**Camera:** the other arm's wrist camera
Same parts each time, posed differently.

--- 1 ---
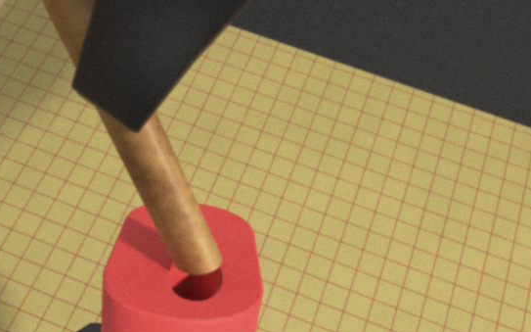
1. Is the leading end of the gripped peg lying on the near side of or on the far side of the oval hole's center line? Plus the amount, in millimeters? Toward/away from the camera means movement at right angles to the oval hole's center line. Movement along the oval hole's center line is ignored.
Far side, 0.1 mm
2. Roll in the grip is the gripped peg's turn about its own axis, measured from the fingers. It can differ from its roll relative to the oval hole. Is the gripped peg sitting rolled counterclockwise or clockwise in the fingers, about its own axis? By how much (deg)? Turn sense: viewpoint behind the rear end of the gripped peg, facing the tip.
Counterclockwise, 26°
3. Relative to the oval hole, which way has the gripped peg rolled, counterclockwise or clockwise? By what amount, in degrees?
Counterclockwise, 26°
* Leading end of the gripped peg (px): (196, 259)
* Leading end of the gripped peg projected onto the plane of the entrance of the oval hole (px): (194, 274)

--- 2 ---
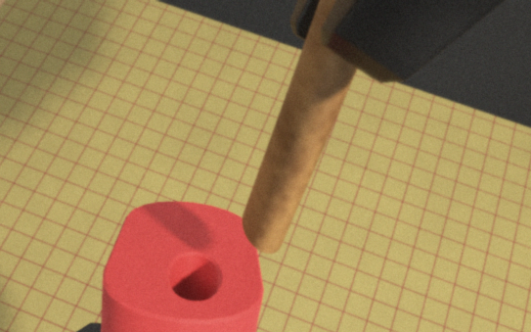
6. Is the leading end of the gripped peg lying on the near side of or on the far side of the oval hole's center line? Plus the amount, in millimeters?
Far side, 2.1 mm
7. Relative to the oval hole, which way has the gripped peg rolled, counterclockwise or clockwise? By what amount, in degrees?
Counterclockwise, 1°
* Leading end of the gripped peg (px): (262, 227)
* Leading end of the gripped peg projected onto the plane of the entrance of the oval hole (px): (253, 274)

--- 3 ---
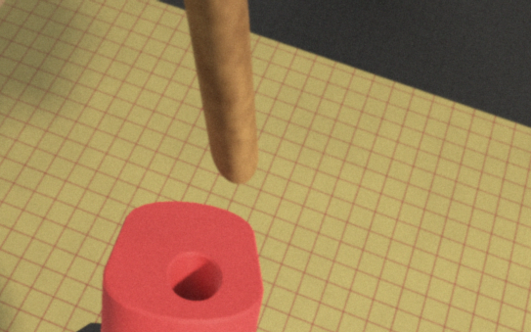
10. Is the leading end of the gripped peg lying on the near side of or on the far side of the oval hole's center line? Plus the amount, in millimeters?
Far side, 0.8 mm
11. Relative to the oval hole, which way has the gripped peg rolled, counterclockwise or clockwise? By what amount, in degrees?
Counterclockwise, 8°
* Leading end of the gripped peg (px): (233, 146)
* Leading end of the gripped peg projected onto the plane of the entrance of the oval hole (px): (214, 273)

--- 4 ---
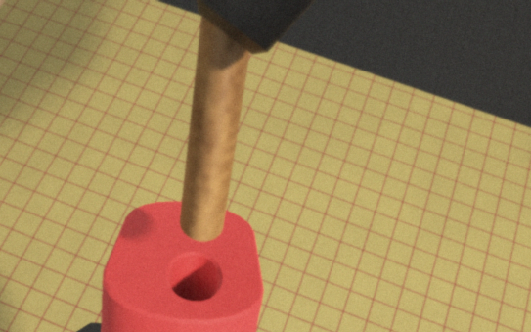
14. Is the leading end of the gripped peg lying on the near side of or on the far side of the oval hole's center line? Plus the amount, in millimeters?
0.0 mm
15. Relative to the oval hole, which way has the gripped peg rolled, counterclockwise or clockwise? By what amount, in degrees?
0°
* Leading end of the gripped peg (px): (201, 221)
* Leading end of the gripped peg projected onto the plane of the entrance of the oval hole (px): (194, 274)

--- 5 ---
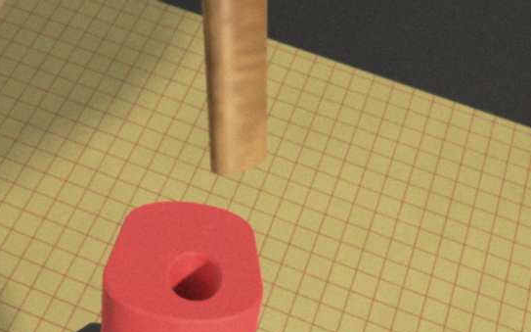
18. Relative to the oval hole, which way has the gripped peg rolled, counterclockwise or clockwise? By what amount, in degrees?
Clockwise, 22°
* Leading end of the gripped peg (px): (239, 161)
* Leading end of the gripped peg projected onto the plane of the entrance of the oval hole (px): (221, 277)

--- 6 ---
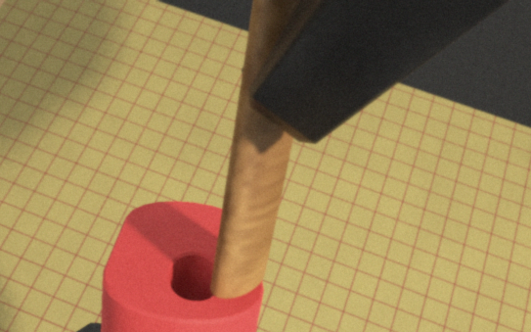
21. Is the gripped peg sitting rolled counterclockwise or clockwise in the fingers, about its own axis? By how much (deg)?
Clockwise, 28°
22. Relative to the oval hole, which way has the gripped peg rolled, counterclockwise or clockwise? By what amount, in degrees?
Clockwise, 28°
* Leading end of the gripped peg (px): (238, 278)
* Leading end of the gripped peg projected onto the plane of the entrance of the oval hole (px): (238, 280)

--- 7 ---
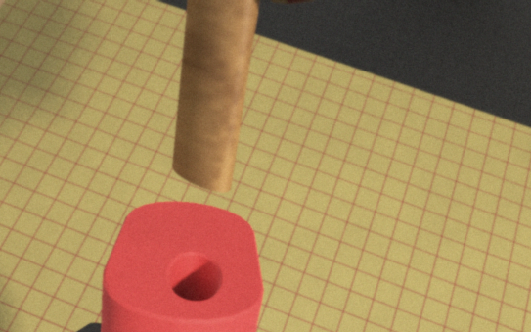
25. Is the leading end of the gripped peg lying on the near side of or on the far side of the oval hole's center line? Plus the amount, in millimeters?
Far side, 3.8 mm
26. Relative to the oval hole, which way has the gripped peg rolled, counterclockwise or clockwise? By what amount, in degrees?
Counterclockwise, 31°
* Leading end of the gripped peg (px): (200, 176)
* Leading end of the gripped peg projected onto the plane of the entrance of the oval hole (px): (190, 258)

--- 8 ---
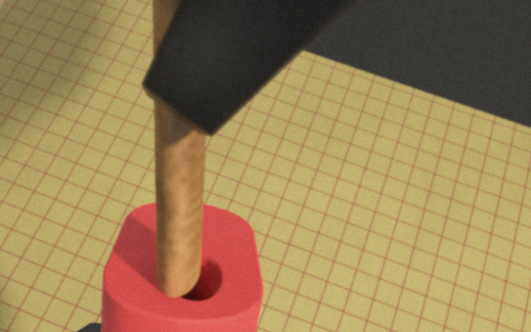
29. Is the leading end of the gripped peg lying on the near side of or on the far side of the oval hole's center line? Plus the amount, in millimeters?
Near side, 0.8 mm
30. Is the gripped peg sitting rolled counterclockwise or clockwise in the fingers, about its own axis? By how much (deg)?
Clockwise, 4°
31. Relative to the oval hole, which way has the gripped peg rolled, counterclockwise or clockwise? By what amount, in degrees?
Clockwise, 4°
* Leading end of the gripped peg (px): (178, 270)
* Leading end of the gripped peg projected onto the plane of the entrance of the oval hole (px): (178, 276)
